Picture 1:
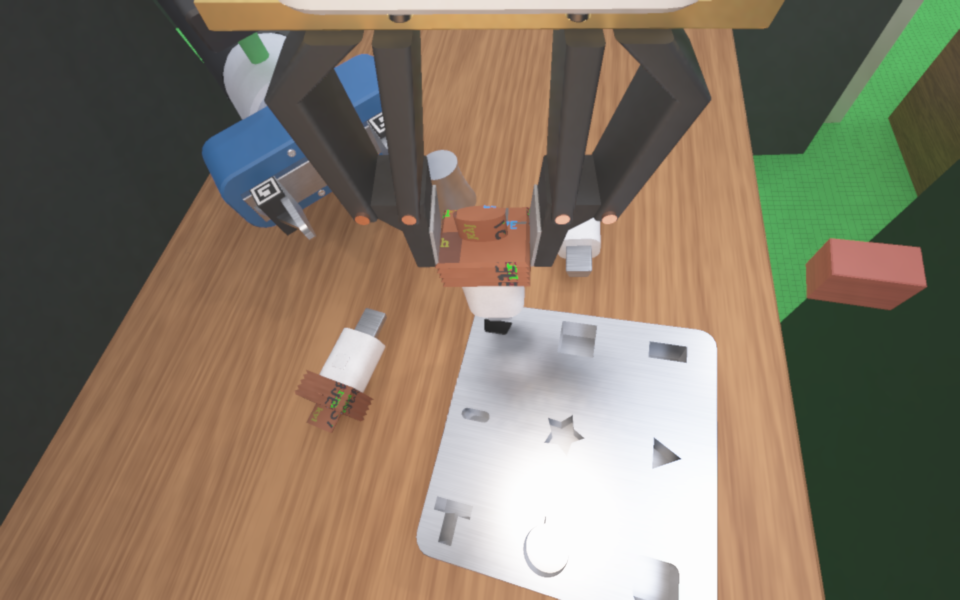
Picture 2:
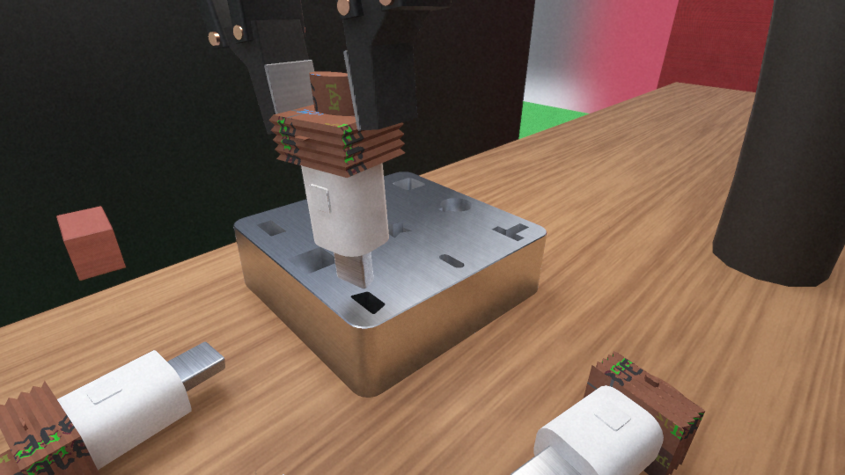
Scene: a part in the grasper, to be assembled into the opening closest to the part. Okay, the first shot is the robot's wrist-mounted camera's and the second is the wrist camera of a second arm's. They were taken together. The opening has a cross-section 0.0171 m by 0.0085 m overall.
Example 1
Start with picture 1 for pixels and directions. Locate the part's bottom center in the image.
(500, 314)
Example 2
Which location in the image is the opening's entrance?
(496, 326)
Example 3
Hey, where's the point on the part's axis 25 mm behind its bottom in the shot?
(495, 291)
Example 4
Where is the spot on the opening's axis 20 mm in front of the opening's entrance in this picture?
(490, 311)
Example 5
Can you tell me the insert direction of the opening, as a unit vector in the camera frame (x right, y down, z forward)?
[0.20, 0.45, 0.87]
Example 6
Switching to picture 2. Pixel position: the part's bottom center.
(357, 279)
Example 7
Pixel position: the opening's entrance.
(369, 301)
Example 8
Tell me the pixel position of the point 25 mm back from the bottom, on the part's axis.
(350, 226)
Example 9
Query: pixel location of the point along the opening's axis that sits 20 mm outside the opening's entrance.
(367, 262)
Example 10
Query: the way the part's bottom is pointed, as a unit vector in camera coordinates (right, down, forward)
[0.04, 0.88, 0.47]
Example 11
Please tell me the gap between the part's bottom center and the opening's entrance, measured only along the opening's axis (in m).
0.0113
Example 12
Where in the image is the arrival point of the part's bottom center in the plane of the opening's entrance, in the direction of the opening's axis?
(358, 300)
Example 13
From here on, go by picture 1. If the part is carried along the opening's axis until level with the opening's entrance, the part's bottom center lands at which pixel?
(503, 322)
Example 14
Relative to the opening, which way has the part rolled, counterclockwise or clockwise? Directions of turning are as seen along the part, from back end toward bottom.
Counterclockwise
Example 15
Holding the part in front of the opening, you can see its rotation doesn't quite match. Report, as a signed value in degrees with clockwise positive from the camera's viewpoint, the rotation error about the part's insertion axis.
-10 degrees
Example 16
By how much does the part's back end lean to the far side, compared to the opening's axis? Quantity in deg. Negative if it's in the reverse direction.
1
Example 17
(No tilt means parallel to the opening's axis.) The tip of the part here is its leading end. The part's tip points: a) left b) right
a
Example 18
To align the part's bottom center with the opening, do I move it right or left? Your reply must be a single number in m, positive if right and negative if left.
-0.0045
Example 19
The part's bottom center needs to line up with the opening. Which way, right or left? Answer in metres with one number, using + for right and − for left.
-0.0045
